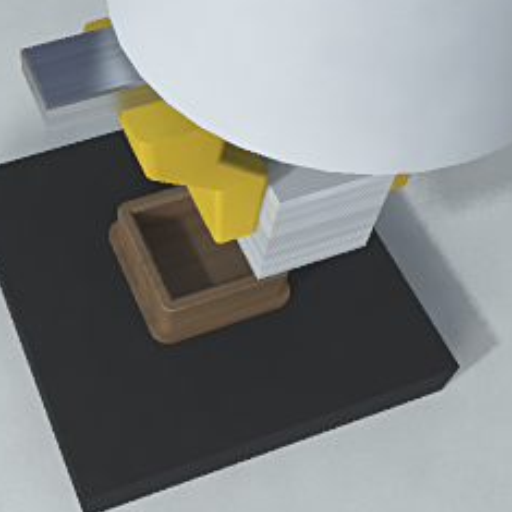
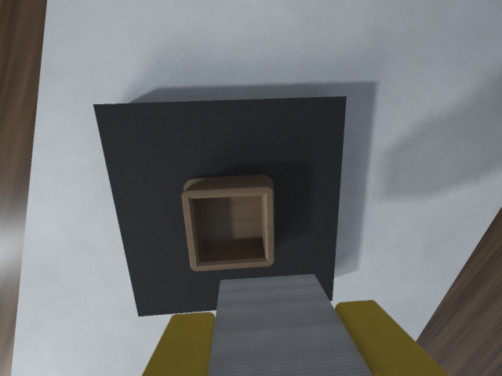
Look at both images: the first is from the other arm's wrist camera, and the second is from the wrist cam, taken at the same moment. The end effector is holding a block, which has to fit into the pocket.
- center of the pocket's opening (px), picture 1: (202, 237)
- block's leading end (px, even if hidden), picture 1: (285, 219)
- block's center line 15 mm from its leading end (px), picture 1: (297, 178)
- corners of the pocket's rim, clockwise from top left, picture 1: (133, 210), (229, 181), (274, 264), (173, 297)
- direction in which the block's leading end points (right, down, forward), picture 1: [0.01, 0.53, 0.85]
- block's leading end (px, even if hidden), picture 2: (268, 313)
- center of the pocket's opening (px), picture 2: (230, 230)
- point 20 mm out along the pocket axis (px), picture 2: (228, 261)
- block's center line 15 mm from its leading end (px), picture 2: (277, 370)
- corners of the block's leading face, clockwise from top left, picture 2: (224, 280), (309, 274), (307, 342), (229, 349)
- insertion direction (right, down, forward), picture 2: [-0.06, -0.24, 0.97]
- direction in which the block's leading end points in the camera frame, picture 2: [-0.06, -0.22, 0.97]
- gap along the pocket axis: 23.8 mm
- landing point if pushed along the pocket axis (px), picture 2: (259, 263)
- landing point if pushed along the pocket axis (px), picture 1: (267, 274)
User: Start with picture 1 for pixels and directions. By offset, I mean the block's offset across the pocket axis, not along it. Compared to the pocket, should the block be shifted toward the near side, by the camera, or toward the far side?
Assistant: Toward the far side, 6.0 mm.
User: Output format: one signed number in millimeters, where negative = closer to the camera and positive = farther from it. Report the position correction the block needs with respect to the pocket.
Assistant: 6.0
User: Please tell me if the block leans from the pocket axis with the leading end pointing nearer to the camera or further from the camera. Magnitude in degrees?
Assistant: nearer, 1 deg
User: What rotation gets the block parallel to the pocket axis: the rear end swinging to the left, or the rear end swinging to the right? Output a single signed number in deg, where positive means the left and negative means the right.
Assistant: -1
